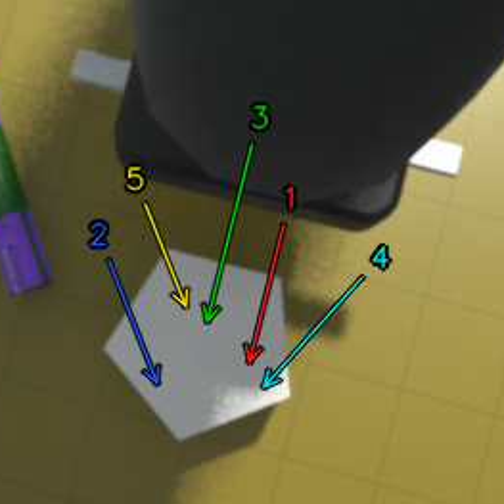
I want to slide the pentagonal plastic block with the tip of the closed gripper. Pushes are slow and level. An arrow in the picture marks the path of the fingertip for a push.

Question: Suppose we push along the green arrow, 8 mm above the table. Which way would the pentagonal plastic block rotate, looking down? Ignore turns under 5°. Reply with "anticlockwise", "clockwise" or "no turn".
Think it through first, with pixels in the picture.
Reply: The push goes from (252, 143) to (207, 321).
In the picture, it goes mostly down.
The center of mass is at (202, 343).
The push's line passes through the center of mass.
Pushing down, through the center of mass, slides it with almost no turn.
Answer: no turn
